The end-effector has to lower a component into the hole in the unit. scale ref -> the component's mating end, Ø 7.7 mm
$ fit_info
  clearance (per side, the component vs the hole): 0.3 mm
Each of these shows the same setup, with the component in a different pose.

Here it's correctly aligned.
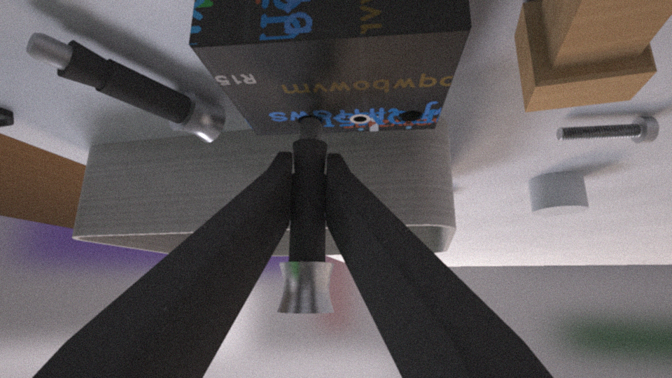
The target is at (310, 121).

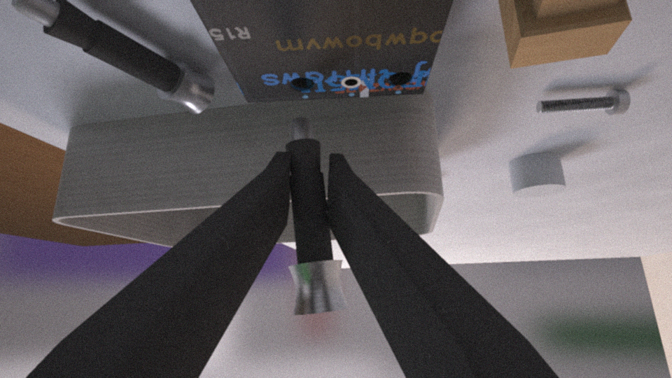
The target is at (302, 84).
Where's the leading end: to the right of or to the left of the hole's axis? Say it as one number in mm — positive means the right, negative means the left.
-0.7
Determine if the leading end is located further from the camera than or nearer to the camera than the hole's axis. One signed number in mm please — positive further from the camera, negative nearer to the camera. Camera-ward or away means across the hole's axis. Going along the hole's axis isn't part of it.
1.7
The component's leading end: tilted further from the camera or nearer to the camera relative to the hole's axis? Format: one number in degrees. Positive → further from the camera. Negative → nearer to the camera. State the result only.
-2

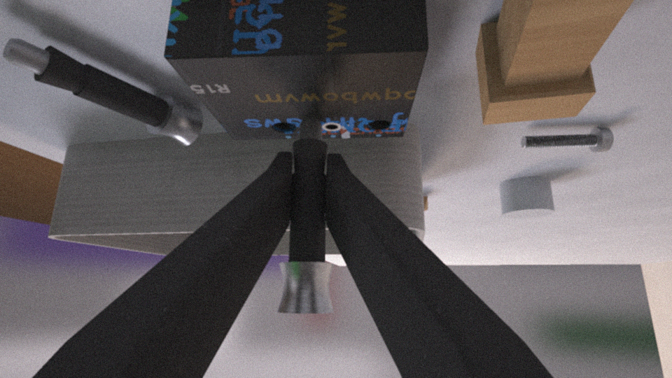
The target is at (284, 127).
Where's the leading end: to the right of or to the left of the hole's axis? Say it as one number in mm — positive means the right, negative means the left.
8.9
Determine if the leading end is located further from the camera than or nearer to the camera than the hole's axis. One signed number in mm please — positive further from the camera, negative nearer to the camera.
-6.7
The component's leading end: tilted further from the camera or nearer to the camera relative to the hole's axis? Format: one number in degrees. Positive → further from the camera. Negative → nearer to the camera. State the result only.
0

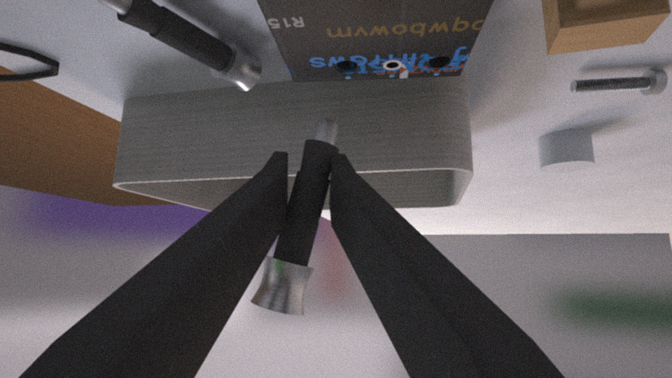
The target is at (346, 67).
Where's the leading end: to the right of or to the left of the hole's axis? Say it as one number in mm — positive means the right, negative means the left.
-6.0
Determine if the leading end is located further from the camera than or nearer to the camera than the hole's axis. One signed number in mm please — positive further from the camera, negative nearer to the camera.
-7.4
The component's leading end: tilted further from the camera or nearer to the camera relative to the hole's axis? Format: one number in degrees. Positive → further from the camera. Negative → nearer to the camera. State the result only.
0

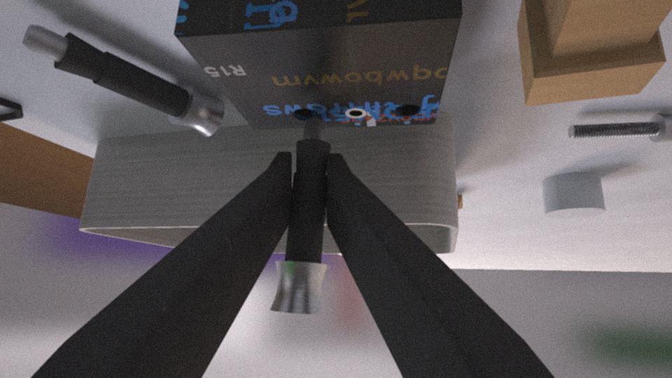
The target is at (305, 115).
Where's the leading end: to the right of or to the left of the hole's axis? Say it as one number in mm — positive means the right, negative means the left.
3.5
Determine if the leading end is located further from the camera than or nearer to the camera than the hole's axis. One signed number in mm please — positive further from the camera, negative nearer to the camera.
2.3
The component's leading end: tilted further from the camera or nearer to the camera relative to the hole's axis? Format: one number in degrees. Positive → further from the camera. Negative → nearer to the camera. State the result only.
0
